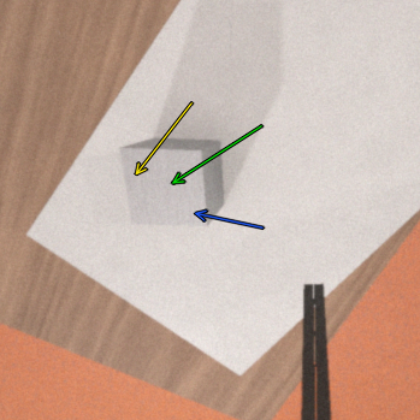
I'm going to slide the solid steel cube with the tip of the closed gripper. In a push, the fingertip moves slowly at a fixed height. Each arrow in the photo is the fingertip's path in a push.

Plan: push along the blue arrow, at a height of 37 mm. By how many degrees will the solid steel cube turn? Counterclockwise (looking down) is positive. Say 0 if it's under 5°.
-12

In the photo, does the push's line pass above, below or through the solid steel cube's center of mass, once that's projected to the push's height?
Below it

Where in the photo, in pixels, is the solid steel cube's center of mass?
[178, 179]

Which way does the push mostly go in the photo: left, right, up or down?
left

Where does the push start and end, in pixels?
From [262, 227] to [195, 213]
